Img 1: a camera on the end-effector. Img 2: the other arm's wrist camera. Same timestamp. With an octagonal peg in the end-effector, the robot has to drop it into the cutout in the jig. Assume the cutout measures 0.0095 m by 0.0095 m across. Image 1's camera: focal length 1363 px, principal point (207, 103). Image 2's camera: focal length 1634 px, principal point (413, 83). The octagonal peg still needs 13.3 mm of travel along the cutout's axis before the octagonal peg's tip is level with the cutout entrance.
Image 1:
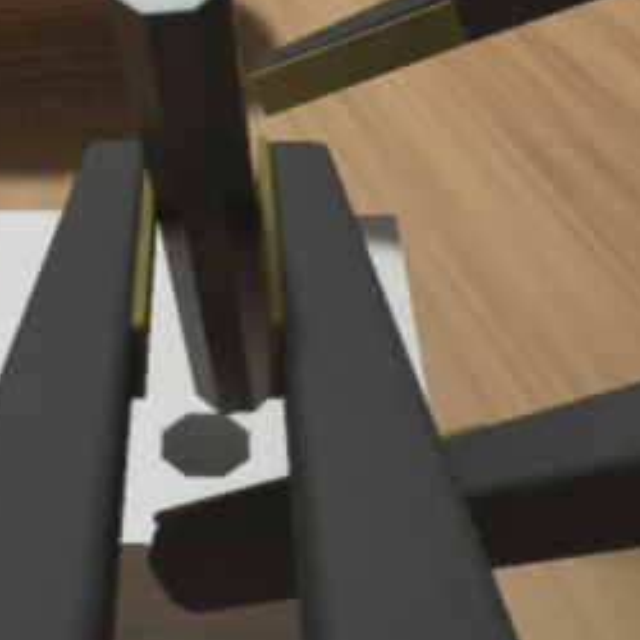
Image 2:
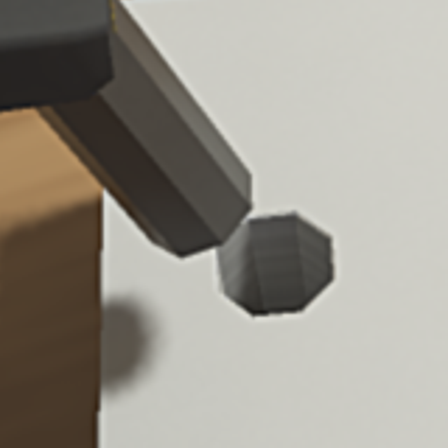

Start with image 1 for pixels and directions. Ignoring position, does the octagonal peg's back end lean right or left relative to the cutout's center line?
Left
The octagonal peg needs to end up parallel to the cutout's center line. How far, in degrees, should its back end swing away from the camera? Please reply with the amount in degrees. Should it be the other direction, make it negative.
20
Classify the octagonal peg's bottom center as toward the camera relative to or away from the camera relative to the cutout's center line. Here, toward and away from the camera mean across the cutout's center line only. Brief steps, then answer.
Image 1: bottom at (236, 376), cutout at (206, 443)
Image 2: bottom at (201, 208), cutout at (273, 263)
Let g be the gap along the axis, d the offset away from image 1's camera, and s the offset to the right in image 1
s ≈ 3.1 mm
In image 1 it looks 6.5 mm out along the axis: 0.72 g + 0.69 d - 0.01 s = 6.5
In image 2 it looks -4.6 mm across the axis (right is positive): 1.0 d - 0.07 s = -4.6
Solving: g = 13.3 mm, d = -4.4 mm
=> Toward
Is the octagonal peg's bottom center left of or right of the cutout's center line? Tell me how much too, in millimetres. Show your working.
Bottom at (236, 376), cutout at (206, 443)
Gap along the axis ≈ 13.3 mm
Pushed straight in, it lands at (234, 473)
Its miss has a component of 28.9 px right
Scale that way ≈ 9.41 px/mm
Offset = 28.9 / 9.41 = 3.1 mm
=> 3.1 mm right
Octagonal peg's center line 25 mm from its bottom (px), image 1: (212, 234)
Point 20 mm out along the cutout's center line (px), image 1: (205, 295)
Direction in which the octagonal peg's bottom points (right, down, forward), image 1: [0.10, 0.64, 0.76]
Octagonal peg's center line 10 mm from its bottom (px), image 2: (135, 127)
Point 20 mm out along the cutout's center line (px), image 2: (250, 114)
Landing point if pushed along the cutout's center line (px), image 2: (221, 301)
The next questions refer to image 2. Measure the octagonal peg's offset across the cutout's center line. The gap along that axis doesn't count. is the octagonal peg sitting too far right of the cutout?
no
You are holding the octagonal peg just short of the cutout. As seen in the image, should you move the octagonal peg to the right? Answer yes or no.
Yes
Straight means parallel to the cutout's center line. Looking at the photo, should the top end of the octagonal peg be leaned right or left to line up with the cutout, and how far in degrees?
Right, 19°
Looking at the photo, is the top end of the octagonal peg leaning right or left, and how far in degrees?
Left, 19°
